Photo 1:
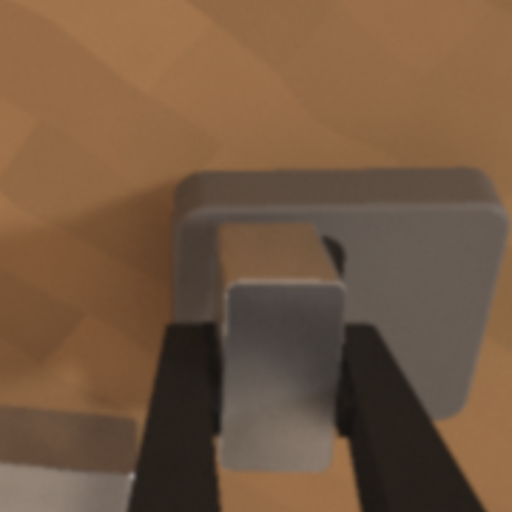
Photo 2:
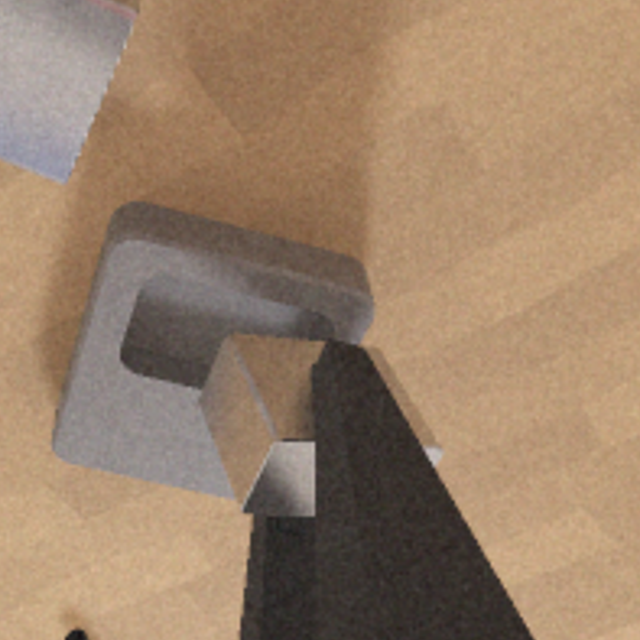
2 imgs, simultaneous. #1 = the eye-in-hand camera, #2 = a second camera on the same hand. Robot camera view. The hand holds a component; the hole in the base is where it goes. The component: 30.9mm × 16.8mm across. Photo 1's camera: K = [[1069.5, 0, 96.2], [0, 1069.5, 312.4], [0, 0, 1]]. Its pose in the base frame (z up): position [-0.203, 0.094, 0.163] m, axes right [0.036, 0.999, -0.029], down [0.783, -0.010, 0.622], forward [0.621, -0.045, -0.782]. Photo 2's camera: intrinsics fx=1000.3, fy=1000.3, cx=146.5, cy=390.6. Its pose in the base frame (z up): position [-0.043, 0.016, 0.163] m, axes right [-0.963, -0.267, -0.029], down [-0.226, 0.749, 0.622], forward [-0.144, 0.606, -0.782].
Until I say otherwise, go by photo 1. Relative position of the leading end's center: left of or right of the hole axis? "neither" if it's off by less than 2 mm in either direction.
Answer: neither

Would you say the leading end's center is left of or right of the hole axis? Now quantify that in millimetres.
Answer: 1.5 mm left

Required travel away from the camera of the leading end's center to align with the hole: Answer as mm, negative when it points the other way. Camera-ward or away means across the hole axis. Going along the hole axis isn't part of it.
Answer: +10.8

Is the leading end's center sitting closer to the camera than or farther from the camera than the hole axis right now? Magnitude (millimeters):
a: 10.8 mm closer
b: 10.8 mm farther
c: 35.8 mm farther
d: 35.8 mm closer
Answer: a

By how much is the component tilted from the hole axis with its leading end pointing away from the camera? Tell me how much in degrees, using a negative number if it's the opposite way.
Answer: +15

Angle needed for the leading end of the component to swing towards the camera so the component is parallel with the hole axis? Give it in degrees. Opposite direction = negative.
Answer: +15

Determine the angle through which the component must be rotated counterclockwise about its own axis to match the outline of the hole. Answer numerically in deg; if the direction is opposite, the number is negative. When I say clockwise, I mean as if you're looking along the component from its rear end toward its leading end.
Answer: +1

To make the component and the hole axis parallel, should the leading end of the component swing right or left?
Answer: right

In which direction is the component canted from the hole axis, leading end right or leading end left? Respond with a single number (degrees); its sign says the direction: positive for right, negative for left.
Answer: -3
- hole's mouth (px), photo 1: [272, 321]
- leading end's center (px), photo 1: [261, 311]
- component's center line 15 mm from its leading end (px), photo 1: [272, 349]
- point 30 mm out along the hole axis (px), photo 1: [291, 440]
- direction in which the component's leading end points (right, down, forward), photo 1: [0.04, -0.39, 0.92]
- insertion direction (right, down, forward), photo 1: [0.03, -0.62, 0.78]
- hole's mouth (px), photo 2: [225, 344]
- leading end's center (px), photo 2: [289, 376]
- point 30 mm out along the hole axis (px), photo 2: [231, 453]
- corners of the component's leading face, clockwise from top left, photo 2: [226, 331], [384, 346], [346, 416], [194, 406]
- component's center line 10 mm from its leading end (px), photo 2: [309, 415]
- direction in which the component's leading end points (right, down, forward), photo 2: [-0.23, -0.66, 0.72]
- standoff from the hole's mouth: 10.1 mm
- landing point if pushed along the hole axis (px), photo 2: [285, 343]
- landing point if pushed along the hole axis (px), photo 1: [256, 275]

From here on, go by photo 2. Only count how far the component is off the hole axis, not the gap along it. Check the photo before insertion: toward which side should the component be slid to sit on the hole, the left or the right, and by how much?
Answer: The left, 10.9 mm
